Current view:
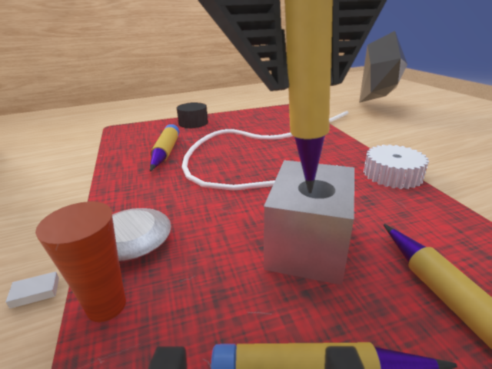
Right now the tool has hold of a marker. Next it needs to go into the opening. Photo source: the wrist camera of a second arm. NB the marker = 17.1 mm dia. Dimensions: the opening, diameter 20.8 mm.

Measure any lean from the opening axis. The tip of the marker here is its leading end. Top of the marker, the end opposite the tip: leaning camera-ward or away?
Camera-ward
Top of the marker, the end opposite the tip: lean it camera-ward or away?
Away
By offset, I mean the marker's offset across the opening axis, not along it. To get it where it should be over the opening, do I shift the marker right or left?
right
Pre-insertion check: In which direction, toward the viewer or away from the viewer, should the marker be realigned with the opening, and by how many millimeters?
Away from the viewer, 18.5 mm
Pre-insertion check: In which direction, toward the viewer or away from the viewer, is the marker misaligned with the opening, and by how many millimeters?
Toward the viewer, 18.5 mm
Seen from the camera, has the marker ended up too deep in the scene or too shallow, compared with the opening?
Too shallow
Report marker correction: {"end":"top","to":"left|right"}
{"end":"top","to":"right"}
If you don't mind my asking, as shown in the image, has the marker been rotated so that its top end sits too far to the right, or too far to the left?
Its top end sits 5° too far to the left.
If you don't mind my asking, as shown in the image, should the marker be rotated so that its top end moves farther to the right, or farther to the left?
Its top end should move 5° farther to the right.
